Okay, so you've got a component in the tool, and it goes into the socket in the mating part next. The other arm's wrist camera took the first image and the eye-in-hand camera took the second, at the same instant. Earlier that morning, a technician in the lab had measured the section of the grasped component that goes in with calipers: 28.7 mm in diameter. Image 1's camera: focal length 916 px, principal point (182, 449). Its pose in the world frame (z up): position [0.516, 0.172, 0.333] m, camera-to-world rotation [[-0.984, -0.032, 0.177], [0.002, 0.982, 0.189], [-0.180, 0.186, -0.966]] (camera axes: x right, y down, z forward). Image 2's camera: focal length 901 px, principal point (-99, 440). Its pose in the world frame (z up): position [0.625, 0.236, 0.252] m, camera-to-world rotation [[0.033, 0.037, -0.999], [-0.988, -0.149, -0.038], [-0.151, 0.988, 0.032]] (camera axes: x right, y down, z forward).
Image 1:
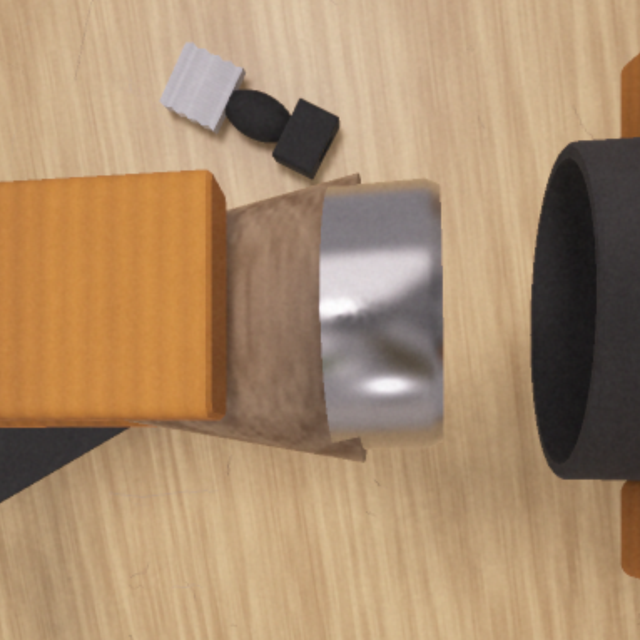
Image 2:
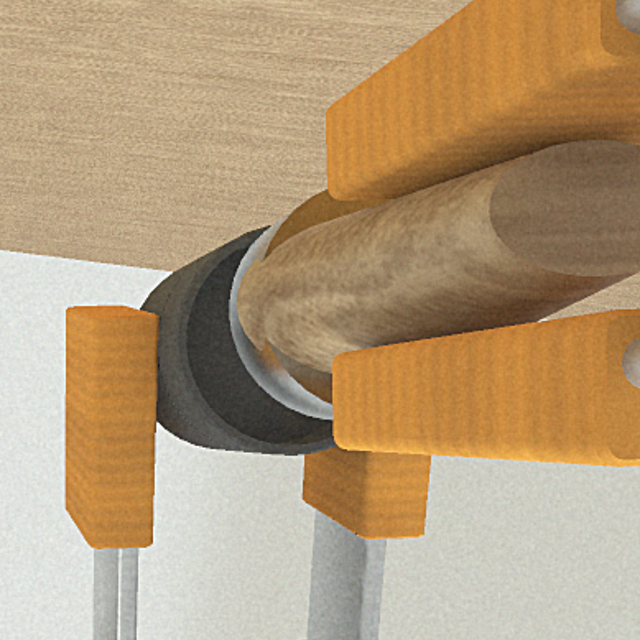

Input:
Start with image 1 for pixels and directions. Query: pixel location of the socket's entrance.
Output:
(559, 314)
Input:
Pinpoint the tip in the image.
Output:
(440, 314)
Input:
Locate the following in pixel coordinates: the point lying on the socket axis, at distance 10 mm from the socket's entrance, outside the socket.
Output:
(457, 317)
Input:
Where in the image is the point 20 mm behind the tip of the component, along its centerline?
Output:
(257, 324)
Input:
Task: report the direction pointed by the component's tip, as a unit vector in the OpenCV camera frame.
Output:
[0.97, -0.02, -0.26]
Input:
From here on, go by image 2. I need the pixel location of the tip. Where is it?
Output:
(334, 313)
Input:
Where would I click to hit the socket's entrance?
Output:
(292, 339)
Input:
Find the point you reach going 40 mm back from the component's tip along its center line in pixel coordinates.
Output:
(543, 229)
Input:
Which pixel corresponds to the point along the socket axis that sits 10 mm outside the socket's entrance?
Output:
(324, 332)
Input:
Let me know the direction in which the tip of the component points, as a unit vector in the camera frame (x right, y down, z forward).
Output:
[0.02, 0.05, 1.00]
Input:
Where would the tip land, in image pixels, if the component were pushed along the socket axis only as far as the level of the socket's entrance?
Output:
(296, 323)
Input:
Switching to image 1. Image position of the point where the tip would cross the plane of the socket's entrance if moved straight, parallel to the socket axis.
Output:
(554, 311)
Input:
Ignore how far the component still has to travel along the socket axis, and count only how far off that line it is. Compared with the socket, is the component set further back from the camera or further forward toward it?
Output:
Further back
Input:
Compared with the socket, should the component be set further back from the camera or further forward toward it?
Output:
Further forward
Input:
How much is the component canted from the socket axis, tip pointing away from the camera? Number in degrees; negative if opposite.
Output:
-4
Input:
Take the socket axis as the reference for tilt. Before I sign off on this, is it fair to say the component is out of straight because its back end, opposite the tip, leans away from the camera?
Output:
Yes
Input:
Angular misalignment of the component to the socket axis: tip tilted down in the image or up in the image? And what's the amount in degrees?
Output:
Up, 1°
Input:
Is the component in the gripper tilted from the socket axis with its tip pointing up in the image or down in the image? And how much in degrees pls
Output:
Up, 1°
